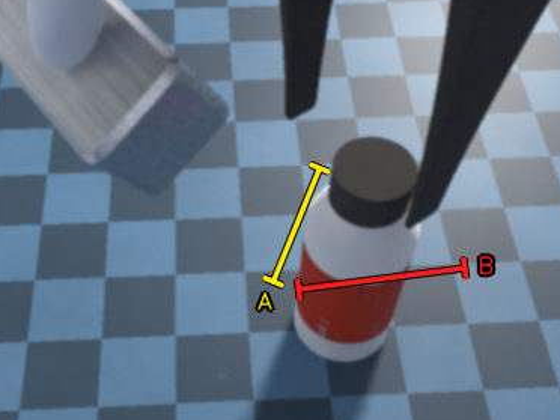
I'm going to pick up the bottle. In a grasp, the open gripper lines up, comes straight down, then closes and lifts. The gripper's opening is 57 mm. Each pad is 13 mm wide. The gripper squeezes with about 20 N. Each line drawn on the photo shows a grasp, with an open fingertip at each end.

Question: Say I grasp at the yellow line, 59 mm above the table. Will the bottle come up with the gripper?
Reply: No.
